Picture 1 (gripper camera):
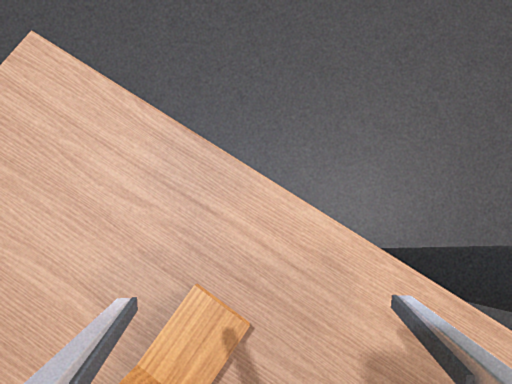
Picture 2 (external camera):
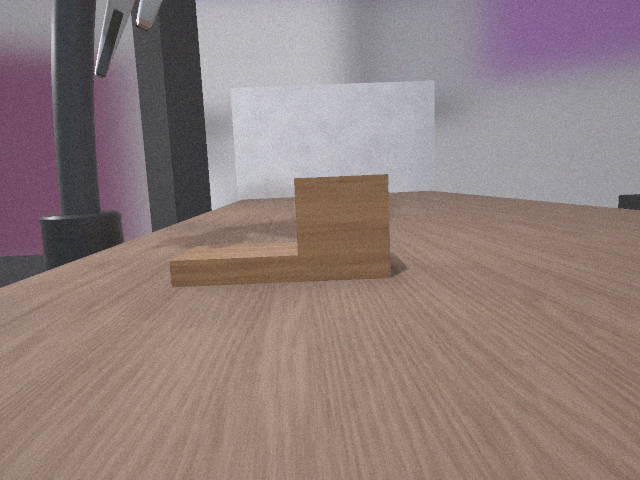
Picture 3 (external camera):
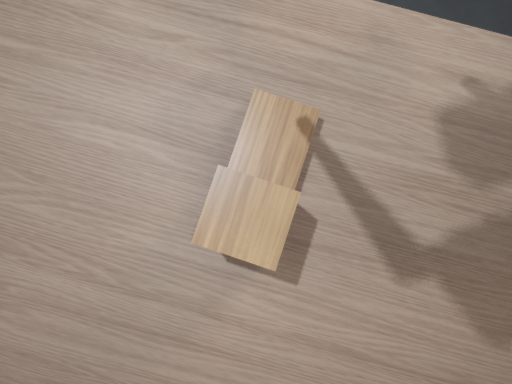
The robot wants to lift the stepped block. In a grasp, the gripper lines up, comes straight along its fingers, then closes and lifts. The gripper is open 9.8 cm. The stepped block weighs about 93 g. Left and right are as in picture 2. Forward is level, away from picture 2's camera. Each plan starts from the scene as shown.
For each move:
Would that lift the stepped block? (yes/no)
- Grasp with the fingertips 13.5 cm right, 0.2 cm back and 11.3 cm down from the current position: no
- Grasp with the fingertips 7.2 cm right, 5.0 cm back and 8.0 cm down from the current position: no
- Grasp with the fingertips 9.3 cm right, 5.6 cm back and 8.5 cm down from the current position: no
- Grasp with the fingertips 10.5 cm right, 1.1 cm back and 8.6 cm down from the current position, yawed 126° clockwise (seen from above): yes
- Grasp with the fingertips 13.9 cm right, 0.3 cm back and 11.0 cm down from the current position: no
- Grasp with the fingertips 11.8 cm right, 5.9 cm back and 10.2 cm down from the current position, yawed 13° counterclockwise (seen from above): no
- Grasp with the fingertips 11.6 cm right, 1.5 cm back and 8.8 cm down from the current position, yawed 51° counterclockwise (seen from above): yes
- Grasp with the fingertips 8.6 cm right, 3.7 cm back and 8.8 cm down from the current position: no
